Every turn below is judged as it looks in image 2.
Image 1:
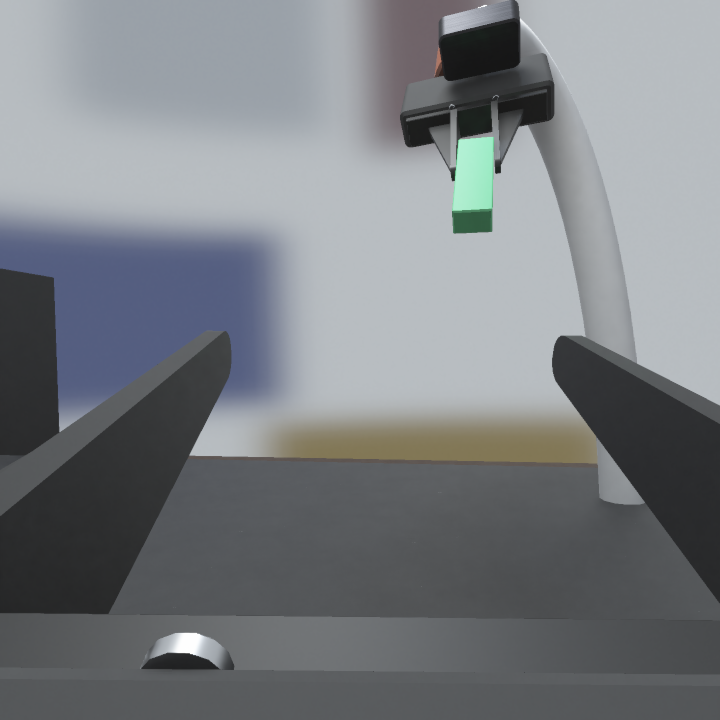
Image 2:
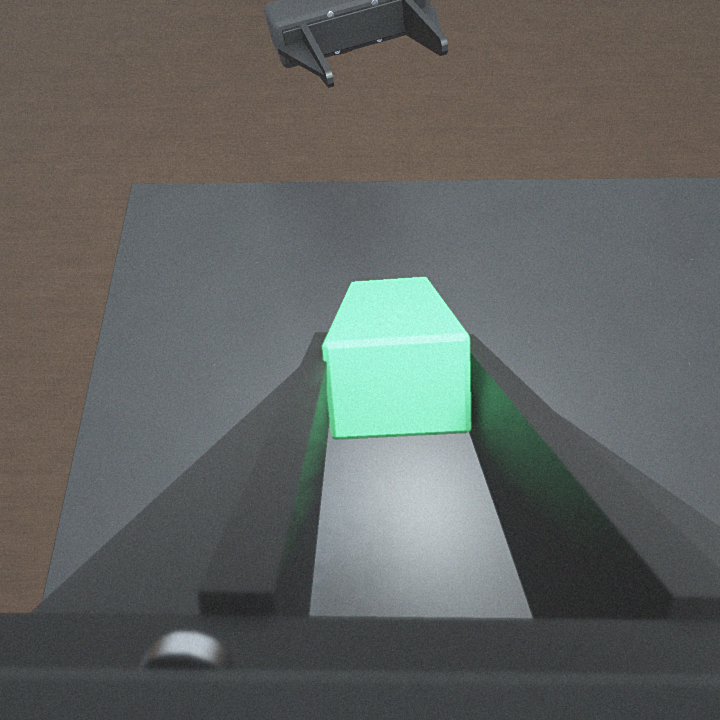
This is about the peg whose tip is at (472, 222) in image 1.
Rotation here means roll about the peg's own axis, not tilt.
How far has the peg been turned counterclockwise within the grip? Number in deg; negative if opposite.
+5
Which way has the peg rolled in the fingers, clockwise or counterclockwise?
counterclockwise
